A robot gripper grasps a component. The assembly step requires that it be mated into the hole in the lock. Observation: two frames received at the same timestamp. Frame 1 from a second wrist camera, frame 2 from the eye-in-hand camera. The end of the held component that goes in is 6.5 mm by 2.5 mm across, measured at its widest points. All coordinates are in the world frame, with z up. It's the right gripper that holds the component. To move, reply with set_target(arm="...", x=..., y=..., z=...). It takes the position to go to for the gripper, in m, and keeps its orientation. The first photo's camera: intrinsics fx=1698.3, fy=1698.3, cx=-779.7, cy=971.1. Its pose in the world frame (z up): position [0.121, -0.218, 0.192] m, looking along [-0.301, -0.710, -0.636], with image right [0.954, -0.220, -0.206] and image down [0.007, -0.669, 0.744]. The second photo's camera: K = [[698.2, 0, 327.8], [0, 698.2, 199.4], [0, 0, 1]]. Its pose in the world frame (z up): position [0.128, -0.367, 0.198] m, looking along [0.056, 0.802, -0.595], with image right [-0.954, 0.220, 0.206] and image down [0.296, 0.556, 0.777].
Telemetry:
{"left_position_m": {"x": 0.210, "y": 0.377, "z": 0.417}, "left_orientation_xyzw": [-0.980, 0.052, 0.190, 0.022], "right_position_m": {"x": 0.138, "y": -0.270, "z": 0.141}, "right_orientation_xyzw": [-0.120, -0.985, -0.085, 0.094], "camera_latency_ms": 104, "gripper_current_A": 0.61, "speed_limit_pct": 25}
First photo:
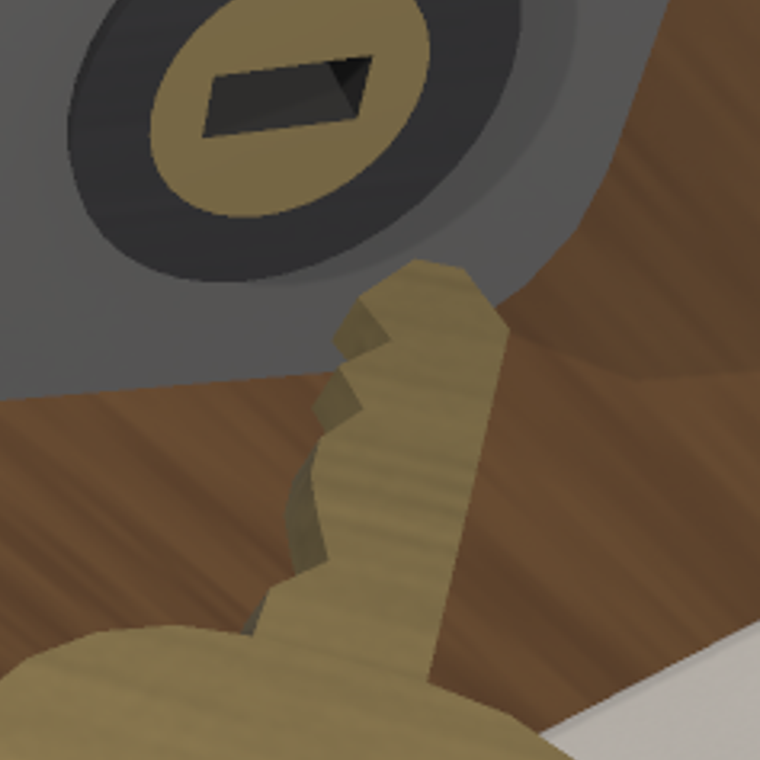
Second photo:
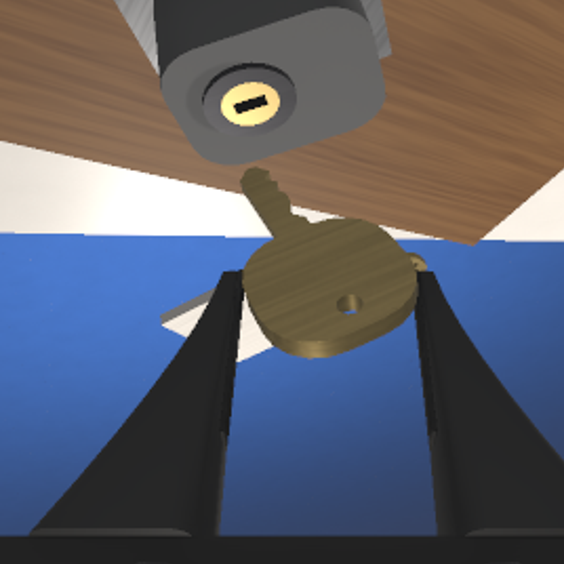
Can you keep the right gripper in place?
set_target(arm="right", x=0.138, y=-0.270, z=0.141)
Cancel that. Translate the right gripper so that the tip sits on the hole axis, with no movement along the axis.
set_target(arm="right", x=0.136, y=-0.269, z=0.141)
